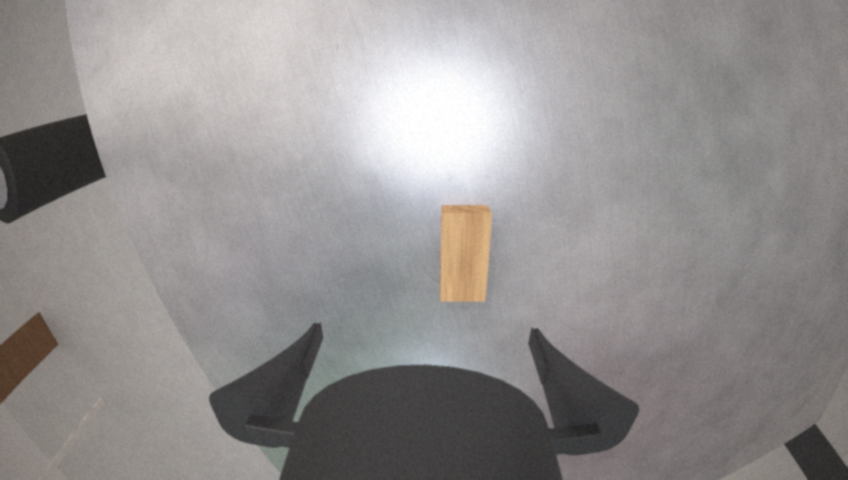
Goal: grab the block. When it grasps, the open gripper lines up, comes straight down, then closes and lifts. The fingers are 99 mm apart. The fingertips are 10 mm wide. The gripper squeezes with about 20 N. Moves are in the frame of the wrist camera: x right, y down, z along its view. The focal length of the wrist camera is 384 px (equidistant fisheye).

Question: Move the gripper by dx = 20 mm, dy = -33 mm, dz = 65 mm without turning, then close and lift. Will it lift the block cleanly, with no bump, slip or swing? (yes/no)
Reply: yes

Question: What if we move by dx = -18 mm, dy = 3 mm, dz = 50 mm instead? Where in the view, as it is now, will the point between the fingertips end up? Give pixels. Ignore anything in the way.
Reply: (394, 318)

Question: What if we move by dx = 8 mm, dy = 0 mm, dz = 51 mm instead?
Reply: (439, 314)
